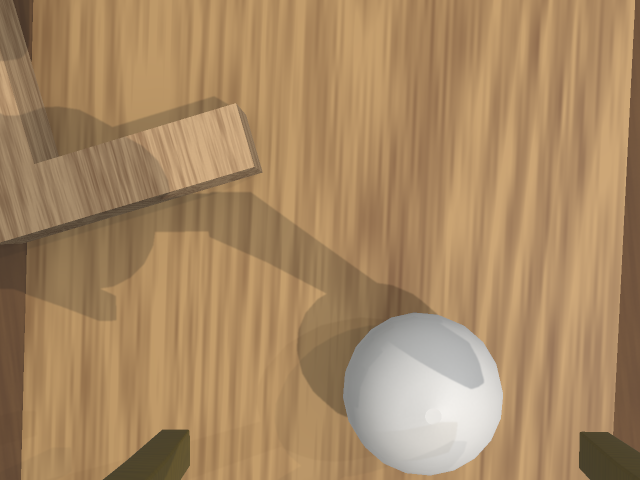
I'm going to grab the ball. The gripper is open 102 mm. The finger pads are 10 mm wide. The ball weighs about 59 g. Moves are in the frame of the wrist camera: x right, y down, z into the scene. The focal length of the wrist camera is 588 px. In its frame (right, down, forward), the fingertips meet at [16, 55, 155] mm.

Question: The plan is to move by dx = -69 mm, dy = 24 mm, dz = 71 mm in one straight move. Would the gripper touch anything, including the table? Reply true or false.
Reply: true

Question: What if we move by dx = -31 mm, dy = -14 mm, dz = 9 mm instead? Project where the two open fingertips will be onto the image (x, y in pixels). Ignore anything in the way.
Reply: [87, 388] and [453, 389]

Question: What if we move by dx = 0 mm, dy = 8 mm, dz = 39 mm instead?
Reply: [215, 430] and [526, 432]
